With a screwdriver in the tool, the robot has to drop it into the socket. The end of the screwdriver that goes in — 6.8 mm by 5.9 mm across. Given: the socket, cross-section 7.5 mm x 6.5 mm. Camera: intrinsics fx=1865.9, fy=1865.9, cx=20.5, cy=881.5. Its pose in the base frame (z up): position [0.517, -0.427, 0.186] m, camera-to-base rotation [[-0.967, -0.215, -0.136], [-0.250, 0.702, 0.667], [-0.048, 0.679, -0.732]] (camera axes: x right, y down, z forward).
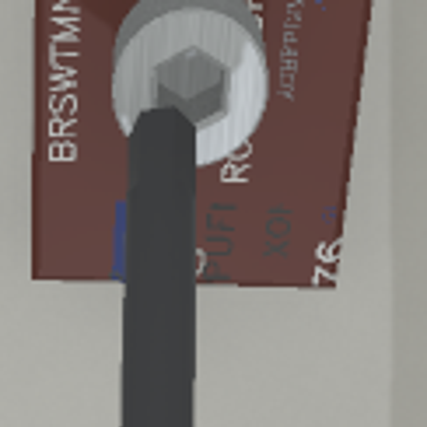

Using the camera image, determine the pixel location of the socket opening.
(190, 91)

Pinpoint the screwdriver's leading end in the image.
(162, 129)

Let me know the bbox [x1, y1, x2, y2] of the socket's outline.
[156, 54, 224, 128]

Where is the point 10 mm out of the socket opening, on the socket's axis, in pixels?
(192, 131)

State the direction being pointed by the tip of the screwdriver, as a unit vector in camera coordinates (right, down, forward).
[0.04, -0.90, 0.44]

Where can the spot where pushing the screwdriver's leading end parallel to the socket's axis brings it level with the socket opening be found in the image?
(161, 124)

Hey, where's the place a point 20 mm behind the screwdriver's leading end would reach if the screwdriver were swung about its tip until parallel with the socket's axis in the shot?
(163, 213)

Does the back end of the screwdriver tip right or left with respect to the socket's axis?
left

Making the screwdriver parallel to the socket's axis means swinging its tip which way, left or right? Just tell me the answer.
left

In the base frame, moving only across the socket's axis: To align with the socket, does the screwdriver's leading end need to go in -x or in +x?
-x

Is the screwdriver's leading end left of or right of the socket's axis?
left

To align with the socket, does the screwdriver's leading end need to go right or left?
right

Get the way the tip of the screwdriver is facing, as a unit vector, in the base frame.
[0.09, -0.35, -0.93]

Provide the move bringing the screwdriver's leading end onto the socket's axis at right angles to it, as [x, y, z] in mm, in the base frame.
[-1.7, -3.8, 0.0]

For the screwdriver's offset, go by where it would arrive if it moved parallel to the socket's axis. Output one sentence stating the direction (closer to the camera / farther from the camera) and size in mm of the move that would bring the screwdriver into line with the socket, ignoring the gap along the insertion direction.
Move it 3.0 mm closer to the camera.

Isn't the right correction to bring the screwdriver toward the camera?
Yes

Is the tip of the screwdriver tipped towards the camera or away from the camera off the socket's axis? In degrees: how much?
21° towards

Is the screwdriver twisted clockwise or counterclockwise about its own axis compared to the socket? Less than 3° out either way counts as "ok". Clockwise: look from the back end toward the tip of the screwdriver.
clockwise

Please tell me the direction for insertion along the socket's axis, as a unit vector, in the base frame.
[0.00, 0.00, -1.00]
